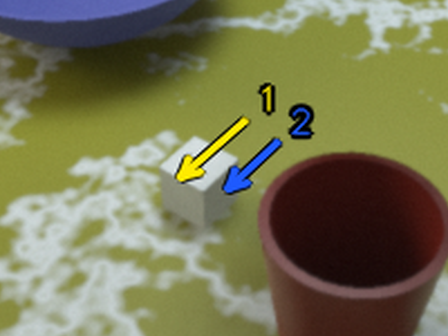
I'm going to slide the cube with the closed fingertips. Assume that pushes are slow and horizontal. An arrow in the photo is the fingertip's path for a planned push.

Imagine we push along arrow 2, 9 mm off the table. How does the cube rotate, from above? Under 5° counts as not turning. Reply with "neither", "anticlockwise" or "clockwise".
clockwise
